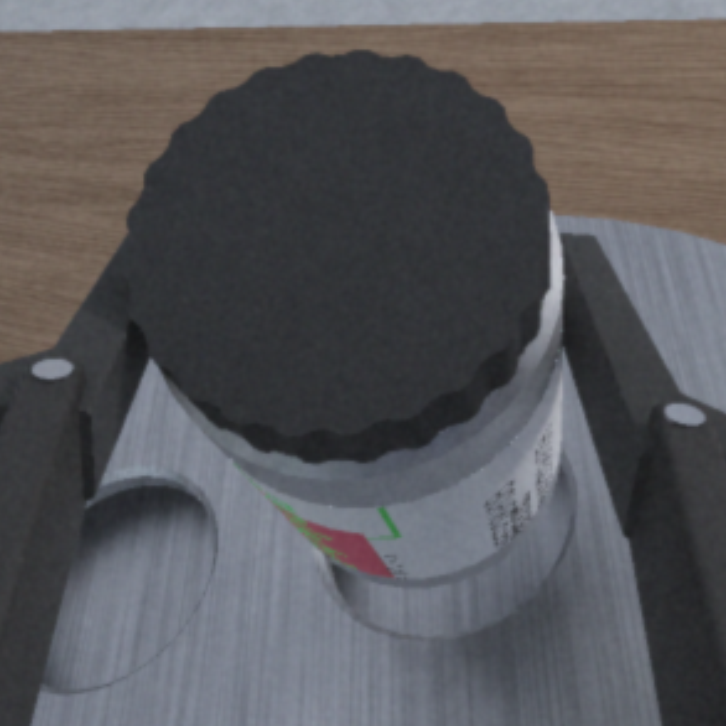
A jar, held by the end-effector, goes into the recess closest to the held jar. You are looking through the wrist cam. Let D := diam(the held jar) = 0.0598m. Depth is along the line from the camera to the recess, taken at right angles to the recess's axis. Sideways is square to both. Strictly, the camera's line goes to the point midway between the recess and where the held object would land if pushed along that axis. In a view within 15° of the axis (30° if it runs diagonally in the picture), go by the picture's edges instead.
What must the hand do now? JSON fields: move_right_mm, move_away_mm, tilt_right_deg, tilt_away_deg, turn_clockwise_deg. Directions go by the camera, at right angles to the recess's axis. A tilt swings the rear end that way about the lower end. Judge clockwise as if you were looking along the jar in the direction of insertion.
{"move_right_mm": -2.3, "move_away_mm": 6.0, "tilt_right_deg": -2, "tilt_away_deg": 21, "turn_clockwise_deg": 0}
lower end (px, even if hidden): (417, 447)
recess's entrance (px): (440, 511)
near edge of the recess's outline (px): (495, 613)
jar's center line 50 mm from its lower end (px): (382, 361)
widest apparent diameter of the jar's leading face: 262 px
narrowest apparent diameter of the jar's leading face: 250 px
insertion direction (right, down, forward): [0.34, 0.64, 0.69]
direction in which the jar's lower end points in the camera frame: [0.17, 0.40, 0.90]

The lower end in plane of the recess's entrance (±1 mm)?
no
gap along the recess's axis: 32.2 mm
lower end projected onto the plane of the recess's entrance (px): (458, 525)
